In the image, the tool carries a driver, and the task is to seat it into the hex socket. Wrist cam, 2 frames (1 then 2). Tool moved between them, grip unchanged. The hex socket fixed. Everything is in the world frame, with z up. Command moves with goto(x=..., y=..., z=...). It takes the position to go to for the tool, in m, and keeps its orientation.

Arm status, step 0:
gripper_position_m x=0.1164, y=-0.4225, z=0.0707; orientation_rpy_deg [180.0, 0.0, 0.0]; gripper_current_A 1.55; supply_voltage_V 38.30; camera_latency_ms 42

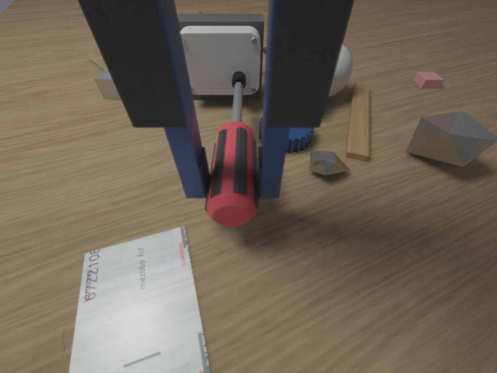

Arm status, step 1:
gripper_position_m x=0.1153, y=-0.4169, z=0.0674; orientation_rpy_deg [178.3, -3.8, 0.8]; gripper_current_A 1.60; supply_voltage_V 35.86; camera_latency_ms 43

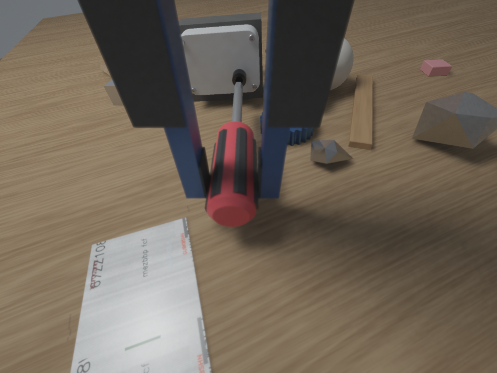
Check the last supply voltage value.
35.86 V
